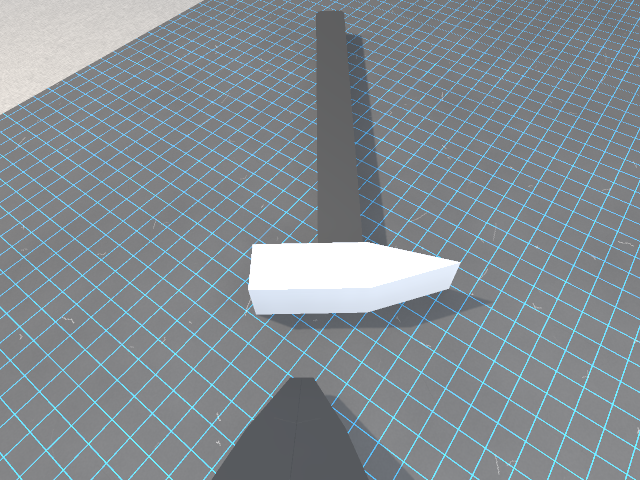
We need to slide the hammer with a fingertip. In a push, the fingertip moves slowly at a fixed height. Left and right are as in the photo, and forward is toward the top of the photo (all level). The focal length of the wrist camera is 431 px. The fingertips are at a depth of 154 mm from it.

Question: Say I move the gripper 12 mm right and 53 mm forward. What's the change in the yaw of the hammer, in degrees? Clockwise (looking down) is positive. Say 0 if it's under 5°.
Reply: 0

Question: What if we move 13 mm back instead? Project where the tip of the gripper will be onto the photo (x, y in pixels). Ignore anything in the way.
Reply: (301, 424)
